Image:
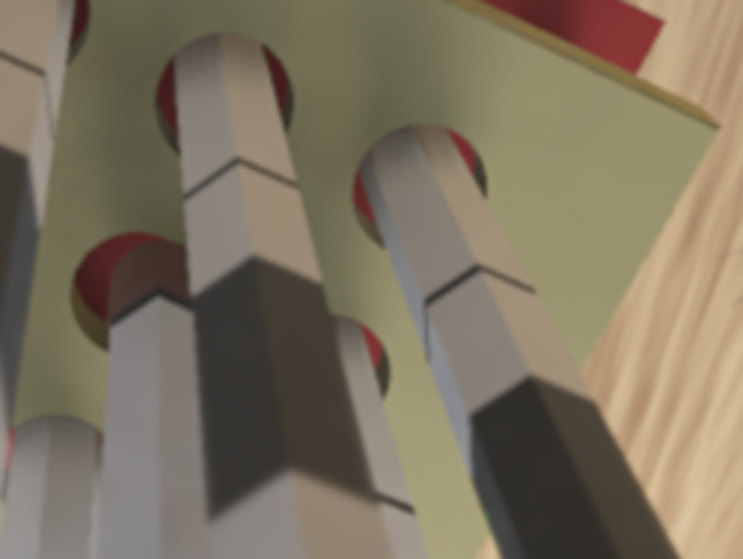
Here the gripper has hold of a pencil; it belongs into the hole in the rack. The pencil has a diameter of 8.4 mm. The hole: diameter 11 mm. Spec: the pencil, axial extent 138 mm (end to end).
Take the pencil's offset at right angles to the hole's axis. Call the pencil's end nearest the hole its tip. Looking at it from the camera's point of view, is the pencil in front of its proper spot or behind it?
front
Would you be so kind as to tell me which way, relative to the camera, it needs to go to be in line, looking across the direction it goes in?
Away from the camera
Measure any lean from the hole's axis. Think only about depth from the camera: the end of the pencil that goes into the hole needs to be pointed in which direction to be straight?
Toward the camera
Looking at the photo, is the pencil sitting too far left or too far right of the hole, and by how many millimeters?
Too far right, 2.0 mm
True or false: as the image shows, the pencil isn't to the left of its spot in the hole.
True
